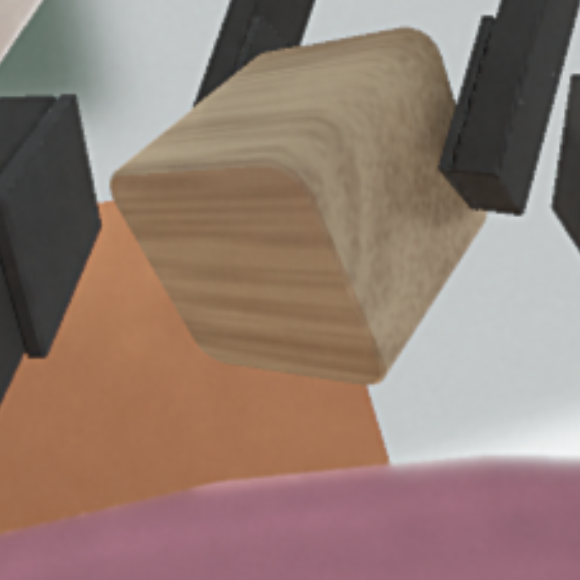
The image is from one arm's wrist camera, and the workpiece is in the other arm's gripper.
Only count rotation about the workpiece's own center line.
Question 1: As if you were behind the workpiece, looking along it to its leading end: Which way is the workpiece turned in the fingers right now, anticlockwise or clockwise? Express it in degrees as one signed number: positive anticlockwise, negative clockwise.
-10

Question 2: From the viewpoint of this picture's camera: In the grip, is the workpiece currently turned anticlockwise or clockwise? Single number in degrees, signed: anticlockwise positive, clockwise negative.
10

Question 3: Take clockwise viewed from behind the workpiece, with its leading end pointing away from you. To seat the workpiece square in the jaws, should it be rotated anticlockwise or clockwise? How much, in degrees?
10° anticlockwise

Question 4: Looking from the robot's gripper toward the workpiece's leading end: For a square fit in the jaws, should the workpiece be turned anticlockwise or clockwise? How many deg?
10° anticlockwise
